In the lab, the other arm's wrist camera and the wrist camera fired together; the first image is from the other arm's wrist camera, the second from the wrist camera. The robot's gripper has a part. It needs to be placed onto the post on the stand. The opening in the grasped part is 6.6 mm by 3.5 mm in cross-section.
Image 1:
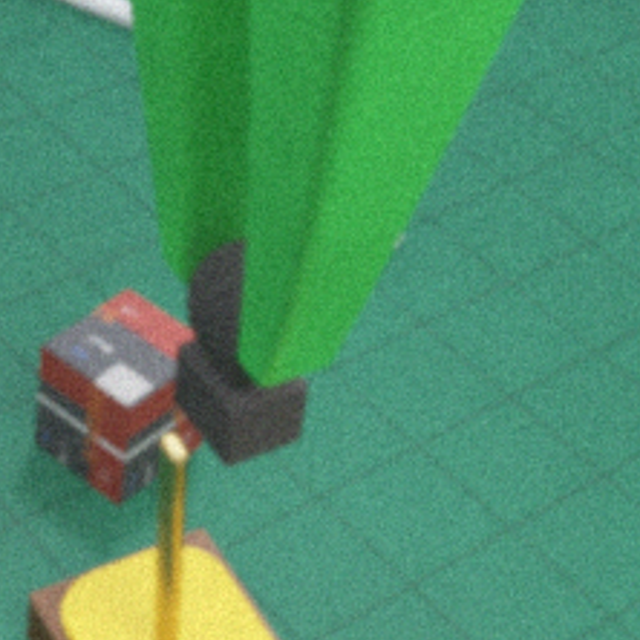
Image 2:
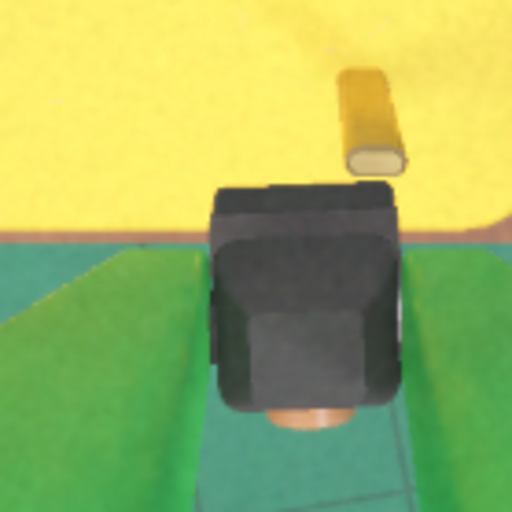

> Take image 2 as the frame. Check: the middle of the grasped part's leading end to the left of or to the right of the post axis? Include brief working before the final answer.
Leading end at [306, 253], post at [376, 163]
Gap along the axis ≈ 9.0 mm
Pushed straight on, it lands at [306, 232]
Its miss has a component of 69.9 px left
Scale that way ≈ 10.55 px/mm
Offset = 69.9 / 10.55 = 6.6 mm
Answer: left
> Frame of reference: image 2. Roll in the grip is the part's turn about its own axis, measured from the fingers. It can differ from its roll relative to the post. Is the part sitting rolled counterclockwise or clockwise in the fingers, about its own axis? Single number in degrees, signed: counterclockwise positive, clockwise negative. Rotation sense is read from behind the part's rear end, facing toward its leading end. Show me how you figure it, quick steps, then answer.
Across its leading end, its midline runs from [216, 257] to [396, 250]
Square in the fingers, that would run from [216, 253] to [396, 253]
So it's rolled about 2° counterclockwise
Answer: 2
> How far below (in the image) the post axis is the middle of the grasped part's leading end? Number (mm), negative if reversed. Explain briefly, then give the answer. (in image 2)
Leading end at [306, 253], post at [376, 163]
Gap along the axis ≈ 9.0 mm
Pushed straight on, it lands at [306, 232]
Its miss has a component of 69.1 px toward the bottom of the picture
Scale that way ≈ 10.36 px/mm
Offset = 69.1 / 10.36 = 6.7 mm
Answer: 6.7
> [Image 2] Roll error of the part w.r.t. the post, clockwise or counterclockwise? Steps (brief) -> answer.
Across its leading end, its midline runs from [216, 257] to [396, 250]
Matched to the post, that would run from [216, 253] to [396, 253]
So it's rolled about 2° counterclockwise
Answer: counterclockwise
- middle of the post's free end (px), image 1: [174, 445]
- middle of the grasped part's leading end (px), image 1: [236, 419]
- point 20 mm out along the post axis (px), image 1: [177, 352]
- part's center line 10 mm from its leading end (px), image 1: [241, 371]
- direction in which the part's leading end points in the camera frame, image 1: [-0.01, 0.63, 0.78]
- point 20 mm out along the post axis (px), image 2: [384, 206]
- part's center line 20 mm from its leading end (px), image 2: [306, 317]
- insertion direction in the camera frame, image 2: [0.00, -0.14, 0.99]
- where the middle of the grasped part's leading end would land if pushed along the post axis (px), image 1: [232, 460]
